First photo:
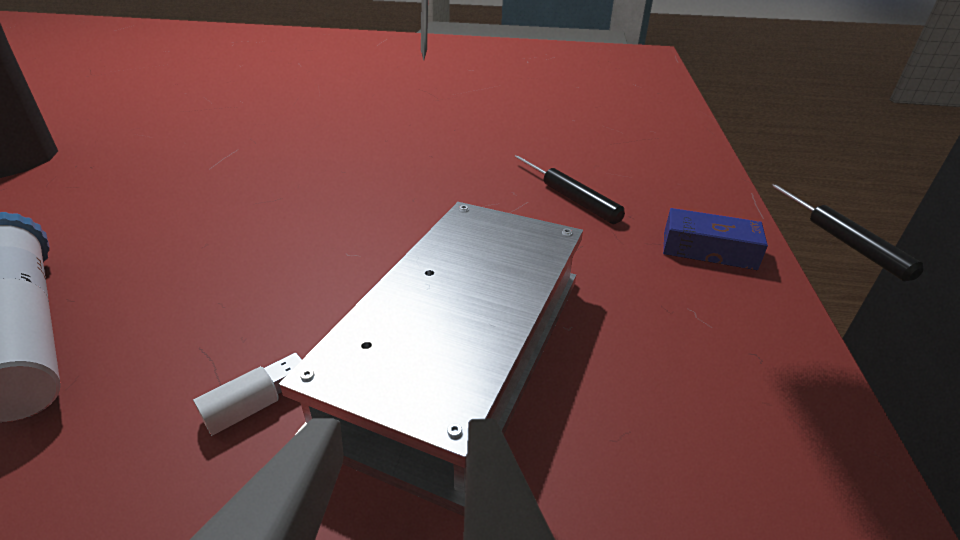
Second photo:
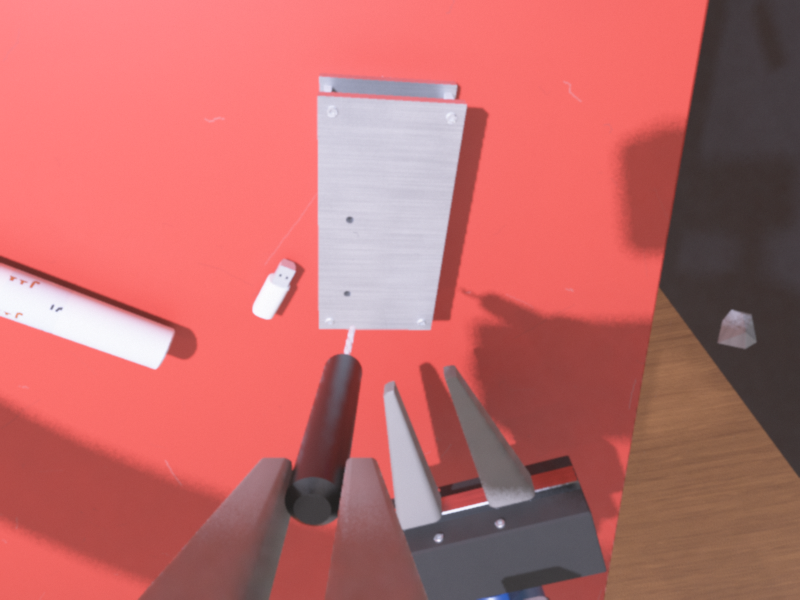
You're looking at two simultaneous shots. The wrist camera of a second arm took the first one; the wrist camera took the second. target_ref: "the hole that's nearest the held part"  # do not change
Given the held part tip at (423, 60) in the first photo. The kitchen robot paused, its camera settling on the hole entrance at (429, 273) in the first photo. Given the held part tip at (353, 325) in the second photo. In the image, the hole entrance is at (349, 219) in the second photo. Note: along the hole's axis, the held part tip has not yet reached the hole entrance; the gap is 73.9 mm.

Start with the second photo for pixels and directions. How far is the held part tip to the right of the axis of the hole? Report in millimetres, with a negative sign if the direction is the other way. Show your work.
Tip at (353, 325), hole at (349, 219)
Gap along the axis ≈ 73.9 mm
Pushed straight in, it lands at (350, 213)
Its miss has a component of 0.3 px to the right
Scale that way ≈ 2.29 px/mm
Offset = 0.3 / 2.29 = 0.1 mm
Answer: 0.1
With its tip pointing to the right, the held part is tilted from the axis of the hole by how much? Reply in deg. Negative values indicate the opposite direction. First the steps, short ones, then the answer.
Tip at (353, 325)
50 mm back along its center line: (337, 397)
If it were straight, that would be at (357, 450)
The difference has a component of 17.7 px to the left
At about 3.92 px/mm, that's 17.7 / 3.92 = 4.5 mm
Its rear end leans asin(4.5 / 50) = 5° that way, so its tip points to the right
Answer: 5
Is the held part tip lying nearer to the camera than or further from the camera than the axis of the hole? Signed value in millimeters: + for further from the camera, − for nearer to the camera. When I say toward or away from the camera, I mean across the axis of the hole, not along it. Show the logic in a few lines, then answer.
The second photo: tip at (353, 325), hole at (349, 219)
The first photo: tip at (423, 60), hole at (429, 273)
Let g be the gap along the axis, d the offset away from the second photo's camera, and s the offset to the right in the second photo
s ≈ 0.1 mm
In the second photo it looks 34.9 mm out along the axis: 0.51 g + 0.86 d = 34.9
In the first photo it looks 61.2 mm out along the axis: 0.81 g - 0.53 d - 0.26 s = 61.2
Solving: g = 73.6 mm, d = -3.1 mm
Answer: -3.1
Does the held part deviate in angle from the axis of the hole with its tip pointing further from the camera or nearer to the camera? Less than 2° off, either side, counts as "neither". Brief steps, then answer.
Tip at (353, 325)
50 mm back along its center line: (337, 397)
If it were straight, that would be at (357, 450)
The difference has a component of 43.3 px nearer to the camera
At about 2.5 px/mm, that's 43.3 / 2.5 = 17.3 mm
Its rear end leans asin(17.3 / 50) = 20° that way, so its tip points further from the camera
Answer: Further
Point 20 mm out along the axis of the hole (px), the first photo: (427, 226)
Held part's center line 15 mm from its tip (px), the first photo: (424, 3)
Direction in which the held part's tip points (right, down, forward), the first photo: [-0.05, 0.96, 0.26]
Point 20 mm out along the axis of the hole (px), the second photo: (350, 244)
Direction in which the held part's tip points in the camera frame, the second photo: [0.00, -0.32, 0.95]
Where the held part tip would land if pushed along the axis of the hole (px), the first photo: (433, 268)
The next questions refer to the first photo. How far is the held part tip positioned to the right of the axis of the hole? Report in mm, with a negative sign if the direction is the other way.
1.5
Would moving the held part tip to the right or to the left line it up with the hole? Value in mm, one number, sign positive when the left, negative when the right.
1.5
